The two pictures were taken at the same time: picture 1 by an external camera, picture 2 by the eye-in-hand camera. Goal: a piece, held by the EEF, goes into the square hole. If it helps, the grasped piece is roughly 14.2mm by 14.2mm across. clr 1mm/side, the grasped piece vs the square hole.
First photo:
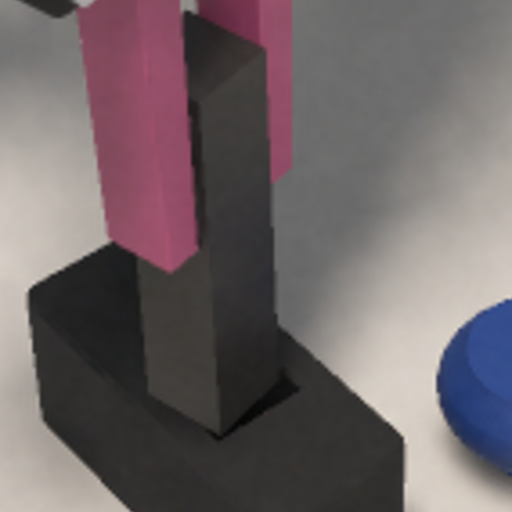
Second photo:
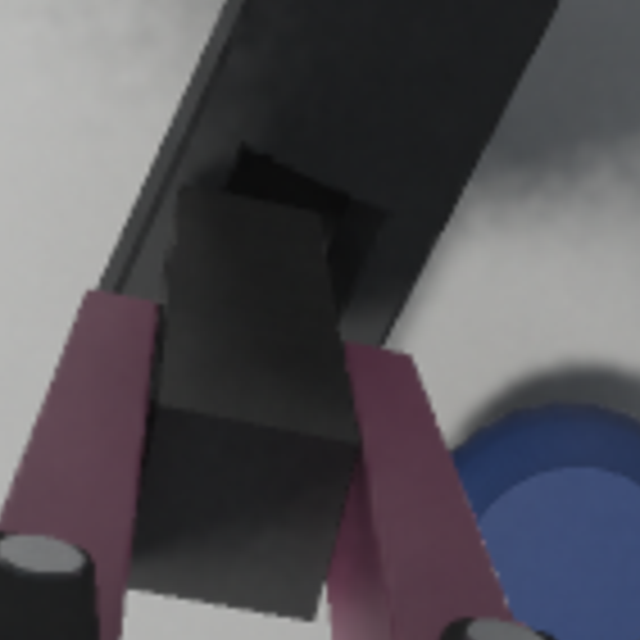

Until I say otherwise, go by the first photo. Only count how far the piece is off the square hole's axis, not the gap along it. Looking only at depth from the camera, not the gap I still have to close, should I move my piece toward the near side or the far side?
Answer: Toward the far side.
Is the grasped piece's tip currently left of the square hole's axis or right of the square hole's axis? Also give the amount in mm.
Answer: left, 2.2 mm
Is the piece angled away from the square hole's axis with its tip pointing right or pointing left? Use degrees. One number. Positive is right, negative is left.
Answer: 0
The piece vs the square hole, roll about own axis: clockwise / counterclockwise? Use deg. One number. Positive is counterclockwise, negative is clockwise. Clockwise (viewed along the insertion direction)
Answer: 13
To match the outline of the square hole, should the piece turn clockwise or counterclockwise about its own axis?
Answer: clockwise
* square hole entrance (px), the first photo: (228, 382)
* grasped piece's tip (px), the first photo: (214, 386)
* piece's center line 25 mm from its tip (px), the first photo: (206, 269)
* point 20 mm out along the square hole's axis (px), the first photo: (222, 291)
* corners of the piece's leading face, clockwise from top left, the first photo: (148, 393), (208, 339), (279, 379), (220, 435)
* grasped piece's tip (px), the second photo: (235, 265)
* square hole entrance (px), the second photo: (282, 252)
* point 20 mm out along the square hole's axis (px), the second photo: (288, 308)
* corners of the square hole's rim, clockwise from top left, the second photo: (244, 148), (387, 215), (319, 352), (178, 288)
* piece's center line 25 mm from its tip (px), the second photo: (236, 340)
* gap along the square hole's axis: 4.0 mm
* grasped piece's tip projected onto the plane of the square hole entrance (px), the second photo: (235, 255)
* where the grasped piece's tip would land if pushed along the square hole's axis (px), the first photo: (215, 404)
